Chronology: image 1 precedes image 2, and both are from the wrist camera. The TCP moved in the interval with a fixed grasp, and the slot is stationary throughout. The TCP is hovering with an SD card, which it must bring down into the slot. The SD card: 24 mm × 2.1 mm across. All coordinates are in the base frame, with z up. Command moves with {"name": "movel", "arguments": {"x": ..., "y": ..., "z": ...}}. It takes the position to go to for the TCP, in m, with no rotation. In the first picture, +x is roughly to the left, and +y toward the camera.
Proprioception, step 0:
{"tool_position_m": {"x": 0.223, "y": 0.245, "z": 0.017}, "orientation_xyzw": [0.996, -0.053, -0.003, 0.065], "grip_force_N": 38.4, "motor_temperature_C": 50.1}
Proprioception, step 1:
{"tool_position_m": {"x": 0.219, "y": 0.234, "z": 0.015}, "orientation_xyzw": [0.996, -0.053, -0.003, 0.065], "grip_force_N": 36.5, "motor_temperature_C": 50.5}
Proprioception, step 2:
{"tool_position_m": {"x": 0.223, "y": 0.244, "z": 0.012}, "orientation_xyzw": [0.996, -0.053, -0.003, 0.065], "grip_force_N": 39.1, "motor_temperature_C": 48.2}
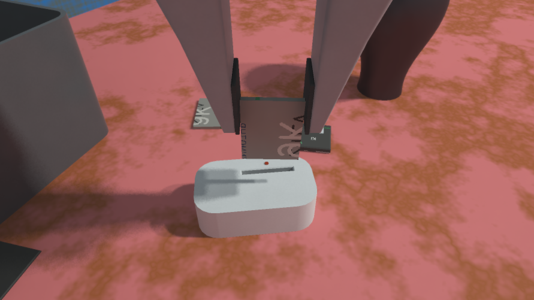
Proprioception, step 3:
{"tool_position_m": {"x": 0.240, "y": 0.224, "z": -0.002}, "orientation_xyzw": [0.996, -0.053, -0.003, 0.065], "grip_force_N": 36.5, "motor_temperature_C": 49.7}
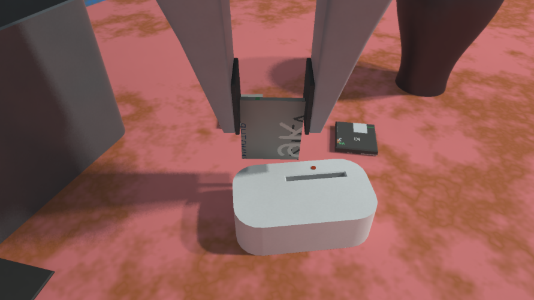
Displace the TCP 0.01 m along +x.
{"name": "movel", "arguments": {"x": 0.250, "y": 0.224, "z": -0.002}}

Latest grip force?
36.5 N
